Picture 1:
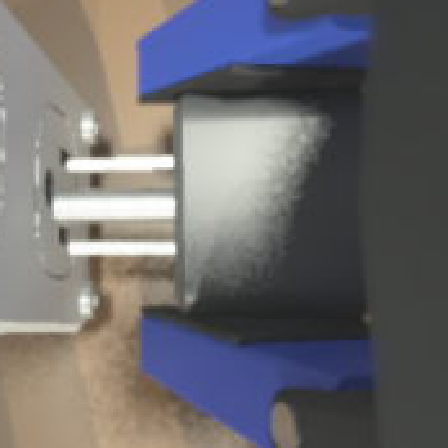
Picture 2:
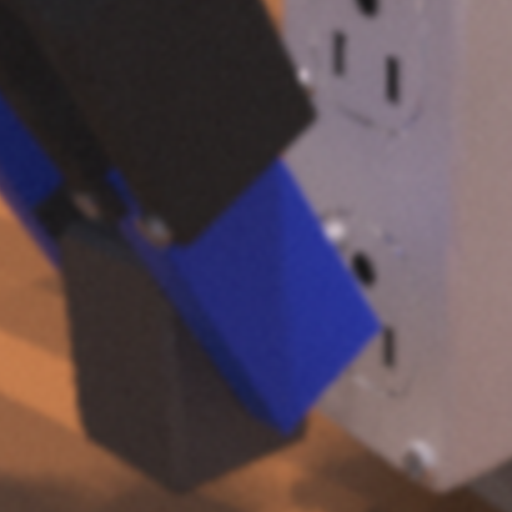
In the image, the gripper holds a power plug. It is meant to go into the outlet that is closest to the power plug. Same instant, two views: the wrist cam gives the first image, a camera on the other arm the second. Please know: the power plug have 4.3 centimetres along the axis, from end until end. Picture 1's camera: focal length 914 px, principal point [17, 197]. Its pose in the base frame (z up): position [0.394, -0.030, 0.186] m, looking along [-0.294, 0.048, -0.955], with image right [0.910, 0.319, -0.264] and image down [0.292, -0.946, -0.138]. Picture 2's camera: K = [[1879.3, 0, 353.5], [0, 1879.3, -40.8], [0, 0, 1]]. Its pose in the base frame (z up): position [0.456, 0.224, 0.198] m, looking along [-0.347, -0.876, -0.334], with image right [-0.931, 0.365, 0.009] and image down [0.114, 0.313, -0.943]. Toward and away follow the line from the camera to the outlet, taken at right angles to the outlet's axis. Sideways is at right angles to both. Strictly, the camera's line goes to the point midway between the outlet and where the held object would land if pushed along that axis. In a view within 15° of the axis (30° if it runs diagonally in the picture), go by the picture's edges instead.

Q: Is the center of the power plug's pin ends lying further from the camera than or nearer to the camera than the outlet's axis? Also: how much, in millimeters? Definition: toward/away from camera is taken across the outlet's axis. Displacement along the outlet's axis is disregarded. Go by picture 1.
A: Nearer, 5 mm
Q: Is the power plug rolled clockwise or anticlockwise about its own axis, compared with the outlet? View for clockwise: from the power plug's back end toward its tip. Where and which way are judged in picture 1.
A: Anticlockwise
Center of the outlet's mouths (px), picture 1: [58, 193]
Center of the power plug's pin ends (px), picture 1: [63, 206]
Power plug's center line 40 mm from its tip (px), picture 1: [343, 202]
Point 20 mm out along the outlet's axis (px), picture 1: [187, 191]
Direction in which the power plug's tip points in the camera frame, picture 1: [-0.96, 0.02, 0.27]
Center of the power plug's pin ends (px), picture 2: [342, 272]
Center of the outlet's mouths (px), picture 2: [363, 302]
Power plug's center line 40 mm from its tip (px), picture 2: [130, 354]
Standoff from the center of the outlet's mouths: 2 mm
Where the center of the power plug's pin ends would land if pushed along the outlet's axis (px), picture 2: [352, 268]
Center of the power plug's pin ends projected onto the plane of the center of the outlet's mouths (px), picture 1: [50, 207]
